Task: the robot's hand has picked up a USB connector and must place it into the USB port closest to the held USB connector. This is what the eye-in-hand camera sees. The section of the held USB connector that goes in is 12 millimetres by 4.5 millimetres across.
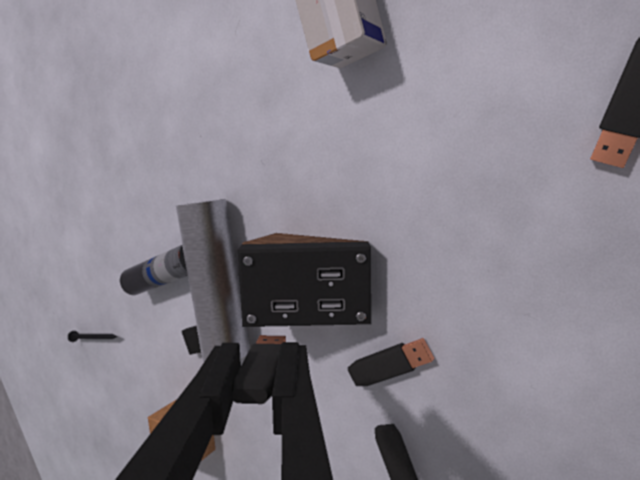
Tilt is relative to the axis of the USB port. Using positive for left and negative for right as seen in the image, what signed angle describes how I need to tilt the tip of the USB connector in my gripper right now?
3.5°

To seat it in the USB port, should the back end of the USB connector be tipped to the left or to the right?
right

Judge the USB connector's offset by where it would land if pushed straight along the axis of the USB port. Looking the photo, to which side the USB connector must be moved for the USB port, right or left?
Right

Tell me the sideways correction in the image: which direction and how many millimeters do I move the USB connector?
Right, 1.7 mm

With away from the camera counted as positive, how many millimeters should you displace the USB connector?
-5.7 mm
